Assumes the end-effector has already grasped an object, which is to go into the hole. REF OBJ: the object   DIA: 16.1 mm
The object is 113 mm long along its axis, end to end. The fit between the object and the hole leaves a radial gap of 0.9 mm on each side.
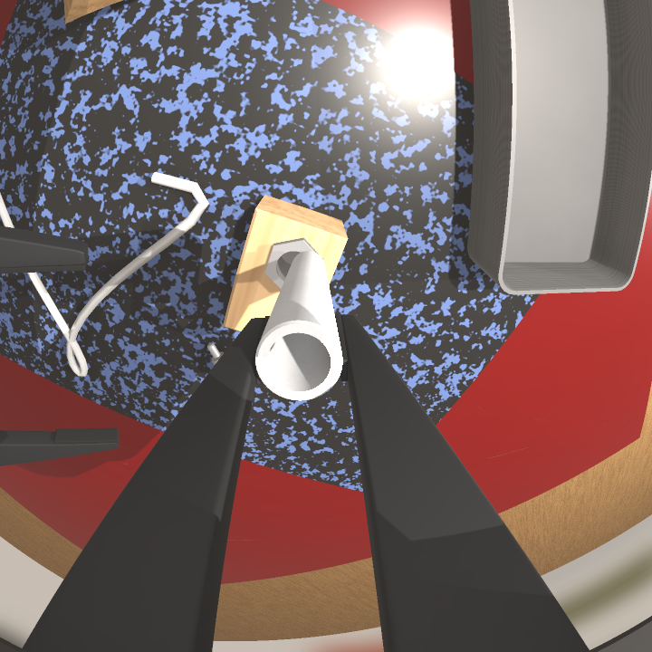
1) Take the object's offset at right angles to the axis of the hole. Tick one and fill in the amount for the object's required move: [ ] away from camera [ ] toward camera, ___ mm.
Away from camera, 4.1 mm

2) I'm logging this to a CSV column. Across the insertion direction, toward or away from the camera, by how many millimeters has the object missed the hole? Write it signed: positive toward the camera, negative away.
4.1

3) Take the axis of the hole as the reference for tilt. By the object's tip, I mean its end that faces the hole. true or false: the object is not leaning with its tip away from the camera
false

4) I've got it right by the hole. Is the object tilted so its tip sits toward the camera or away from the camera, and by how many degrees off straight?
Tip away from the camera, 12.3°

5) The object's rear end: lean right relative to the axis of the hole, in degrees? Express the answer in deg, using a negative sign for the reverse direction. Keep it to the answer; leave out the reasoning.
-1.4

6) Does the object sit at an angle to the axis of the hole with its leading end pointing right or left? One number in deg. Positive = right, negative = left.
+1.4
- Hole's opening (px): (293, 267)
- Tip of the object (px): (308, 267)
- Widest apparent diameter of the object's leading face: 34 px
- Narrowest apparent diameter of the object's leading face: 33 px
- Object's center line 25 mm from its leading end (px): (307, 276)
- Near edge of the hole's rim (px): (294, 251)
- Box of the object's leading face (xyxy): [291, 250, 325, 283]
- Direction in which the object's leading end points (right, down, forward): [-0.03, -0.31, 0.95]
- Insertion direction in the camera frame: [-0.04, -0.50, 0.86]
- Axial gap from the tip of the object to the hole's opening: 8.8 mm
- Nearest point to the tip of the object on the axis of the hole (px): (293, 274)
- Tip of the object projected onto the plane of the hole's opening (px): (308, 261)
